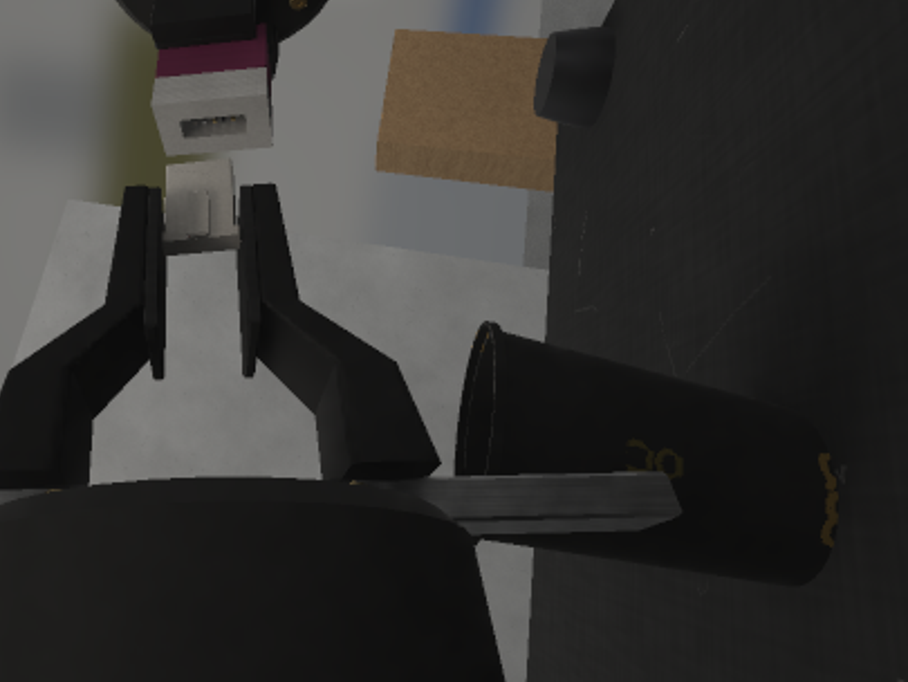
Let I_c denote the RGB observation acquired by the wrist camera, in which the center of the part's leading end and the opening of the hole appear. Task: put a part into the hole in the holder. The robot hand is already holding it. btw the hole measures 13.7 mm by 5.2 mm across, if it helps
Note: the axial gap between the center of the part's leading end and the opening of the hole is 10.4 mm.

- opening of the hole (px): (213, 126)
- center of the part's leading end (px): (199, 167)
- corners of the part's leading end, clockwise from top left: (165, 164), (231, 157), (233, 171), (170, 178)
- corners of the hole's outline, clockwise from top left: (179, 120), (245, 114), (248, 133), (183, 138)
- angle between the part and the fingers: 0.0°
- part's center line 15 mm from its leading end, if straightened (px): (196, 227)
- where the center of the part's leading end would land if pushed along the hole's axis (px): (202, 131)

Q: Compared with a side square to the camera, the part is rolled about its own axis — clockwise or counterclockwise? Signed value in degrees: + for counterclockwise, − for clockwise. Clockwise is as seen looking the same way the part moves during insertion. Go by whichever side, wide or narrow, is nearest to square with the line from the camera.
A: +8.3

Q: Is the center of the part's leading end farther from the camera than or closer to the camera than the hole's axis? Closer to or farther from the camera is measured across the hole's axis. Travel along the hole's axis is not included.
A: farther

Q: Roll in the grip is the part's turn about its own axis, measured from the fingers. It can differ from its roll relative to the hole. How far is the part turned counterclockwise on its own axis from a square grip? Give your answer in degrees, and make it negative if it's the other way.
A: +8.3

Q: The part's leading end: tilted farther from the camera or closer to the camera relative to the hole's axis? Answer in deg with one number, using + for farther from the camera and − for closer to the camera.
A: -3.3

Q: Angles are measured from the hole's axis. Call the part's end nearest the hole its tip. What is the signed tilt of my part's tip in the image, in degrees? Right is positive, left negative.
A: -3.6°

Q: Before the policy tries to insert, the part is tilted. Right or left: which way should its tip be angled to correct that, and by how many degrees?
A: Right, 3.6 degrees
